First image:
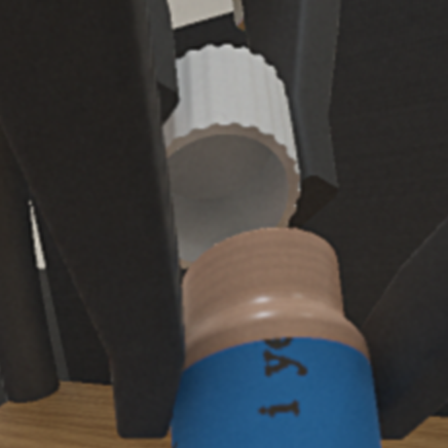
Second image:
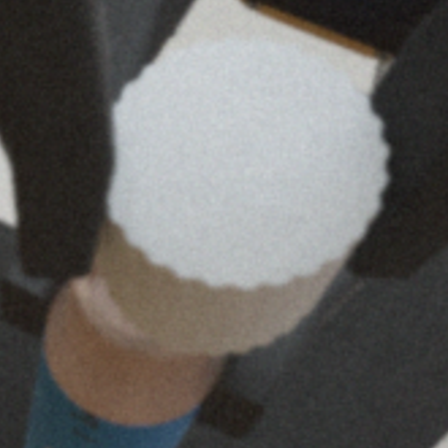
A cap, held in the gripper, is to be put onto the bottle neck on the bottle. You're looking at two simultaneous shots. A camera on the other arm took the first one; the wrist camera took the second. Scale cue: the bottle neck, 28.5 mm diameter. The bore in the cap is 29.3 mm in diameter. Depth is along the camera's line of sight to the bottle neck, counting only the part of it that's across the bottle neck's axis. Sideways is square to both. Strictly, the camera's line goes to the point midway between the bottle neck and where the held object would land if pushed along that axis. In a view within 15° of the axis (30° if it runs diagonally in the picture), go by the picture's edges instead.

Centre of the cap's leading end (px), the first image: (214, 205)
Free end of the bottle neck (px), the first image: (257, 278)
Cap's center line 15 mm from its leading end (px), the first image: (211, 159)
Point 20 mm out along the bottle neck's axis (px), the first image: (250, 192)
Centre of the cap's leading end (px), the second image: (211, 248)
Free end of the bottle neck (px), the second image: (156, 282)
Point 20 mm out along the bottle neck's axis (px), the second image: (182, 213)
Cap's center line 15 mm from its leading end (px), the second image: (226, 199)
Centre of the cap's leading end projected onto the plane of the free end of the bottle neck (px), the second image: (180, 315)
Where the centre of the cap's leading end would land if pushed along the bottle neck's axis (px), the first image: (220, 291)
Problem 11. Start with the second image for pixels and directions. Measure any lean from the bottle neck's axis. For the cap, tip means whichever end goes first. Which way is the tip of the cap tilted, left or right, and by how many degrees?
Right, 4 degrees
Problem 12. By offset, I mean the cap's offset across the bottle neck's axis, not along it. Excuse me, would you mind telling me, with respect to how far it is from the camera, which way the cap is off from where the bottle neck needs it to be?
Too near the camera
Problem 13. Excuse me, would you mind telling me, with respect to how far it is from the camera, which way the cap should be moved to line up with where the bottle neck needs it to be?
Farther from the camera
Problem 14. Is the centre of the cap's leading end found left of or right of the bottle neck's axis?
Right
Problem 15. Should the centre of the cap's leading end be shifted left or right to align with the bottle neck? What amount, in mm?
5.8 mm left
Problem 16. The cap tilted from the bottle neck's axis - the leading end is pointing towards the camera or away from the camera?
Away
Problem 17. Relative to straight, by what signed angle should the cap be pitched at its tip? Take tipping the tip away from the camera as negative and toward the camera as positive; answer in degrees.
+11°
